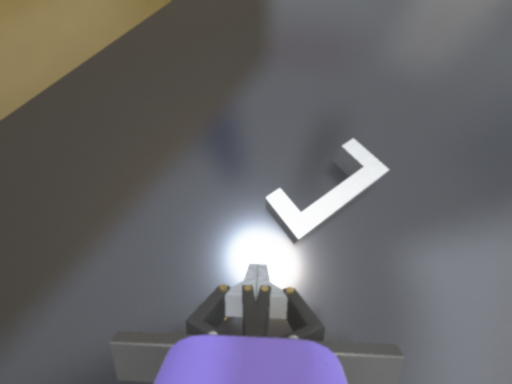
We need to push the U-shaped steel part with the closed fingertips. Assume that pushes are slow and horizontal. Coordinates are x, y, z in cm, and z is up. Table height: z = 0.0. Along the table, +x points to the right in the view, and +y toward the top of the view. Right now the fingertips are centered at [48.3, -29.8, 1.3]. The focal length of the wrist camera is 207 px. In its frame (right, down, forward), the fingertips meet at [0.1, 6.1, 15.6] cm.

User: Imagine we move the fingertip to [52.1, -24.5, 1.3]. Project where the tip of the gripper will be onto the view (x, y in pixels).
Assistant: [302, 205]

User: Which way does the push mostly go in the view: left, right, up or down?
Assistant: up

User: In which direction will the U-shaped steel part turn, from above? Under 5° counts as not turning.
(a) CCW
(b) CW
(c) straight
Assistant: b

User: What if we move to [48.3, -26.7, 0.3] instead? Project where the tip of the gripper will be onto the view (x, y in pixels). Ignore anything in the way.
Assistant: [257, 233]

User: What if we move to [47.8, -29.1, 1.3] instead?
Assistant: [251, 261]
